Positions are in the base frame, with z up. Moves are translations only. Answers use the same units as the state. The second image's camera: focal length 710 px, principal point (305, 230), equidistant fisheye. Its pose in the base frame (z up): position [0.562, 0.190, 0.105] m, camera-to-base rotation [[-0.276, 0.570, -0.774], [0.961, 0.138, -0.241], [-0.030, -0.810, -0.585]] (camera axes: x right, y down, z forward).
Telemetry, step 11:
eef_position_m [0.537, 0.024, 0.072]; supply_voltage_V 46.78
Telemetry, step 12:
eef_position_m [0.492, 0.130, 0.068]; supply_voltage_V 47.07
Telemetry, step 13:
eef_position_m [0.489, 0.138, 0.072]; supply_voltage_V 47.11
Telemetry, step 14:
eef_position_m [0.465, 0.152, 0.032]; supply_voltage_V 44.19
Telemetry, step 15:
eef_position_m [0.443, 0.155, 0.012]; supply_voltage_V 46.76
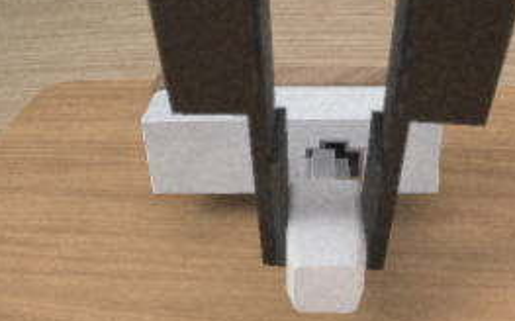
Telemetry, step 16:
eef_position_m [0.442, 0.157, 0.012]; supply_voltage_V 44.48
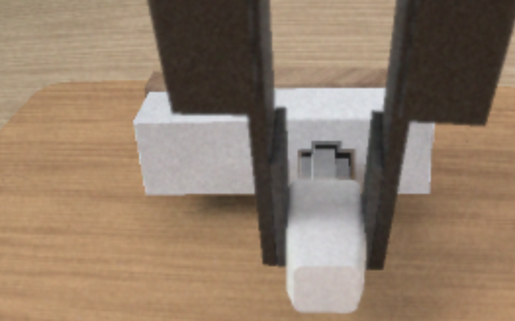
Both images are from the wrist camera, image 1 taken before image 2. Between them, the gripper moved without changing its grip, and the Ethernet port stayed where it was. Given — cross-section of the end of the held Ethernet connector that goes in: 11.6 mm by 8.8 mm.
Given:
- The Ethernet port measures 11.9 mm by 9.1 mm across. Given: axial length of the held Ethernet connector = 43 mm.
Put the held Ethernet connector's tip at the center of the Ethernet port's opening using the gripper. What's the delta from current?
[-0.003, 0.000, 0.000]

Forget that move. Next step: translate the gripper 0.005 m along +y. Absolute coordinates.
[0.442, 0.162, 0.012]

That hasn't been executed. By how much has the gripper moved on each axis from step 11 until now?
[-0.095, 0.133, -0.060]
